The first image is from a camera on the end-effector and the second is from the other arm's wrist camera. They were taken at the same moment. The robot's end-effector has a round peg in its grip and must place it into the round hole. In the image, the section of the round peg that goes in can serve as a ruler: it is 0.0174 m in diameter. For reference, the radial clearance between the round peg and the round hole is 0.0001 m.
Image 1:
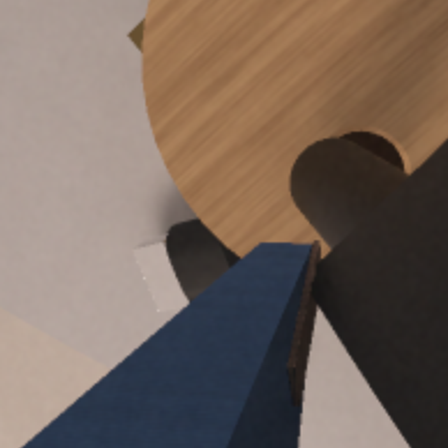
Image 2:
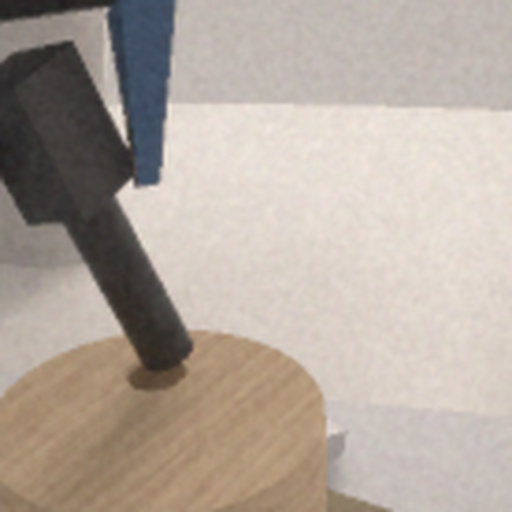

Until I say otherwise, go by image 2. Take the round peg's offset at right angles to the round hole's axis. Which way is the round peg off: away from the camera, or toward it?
away
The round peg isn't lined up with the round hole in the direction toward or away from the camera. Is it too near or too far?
Too far
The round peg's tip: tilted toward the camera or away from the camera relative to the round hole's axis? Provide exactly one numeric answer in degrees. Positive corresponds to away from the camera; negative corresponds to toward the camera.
3
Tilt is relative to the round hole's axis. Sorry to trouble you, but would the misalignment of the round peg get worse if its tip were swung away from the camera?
Yes
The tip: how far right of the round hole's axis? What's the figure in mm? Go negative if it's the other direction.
4.9
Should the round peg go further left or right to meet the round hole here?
left
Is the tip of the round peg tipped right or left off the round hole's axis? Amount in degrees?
Right, 20°
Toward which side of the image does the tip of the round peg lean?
Right
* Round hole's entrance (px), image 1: (361, 175)
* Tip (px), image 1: (333, 181)
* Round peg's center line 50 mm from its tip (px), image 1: (418, 254)
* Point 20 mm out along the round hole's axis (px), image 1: (352, 198)
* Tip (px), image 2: (168, 354)
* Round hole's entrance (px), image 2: (154, 373)
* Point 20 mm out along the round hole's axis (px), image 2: (148, 317)
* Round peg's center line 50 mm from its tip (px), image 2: (97, 224)
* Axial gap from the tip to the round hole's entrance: 6.0 mm
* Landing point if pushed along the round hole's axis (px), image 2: (170, 370)
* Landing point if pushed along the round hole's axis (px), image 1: (336, 175)
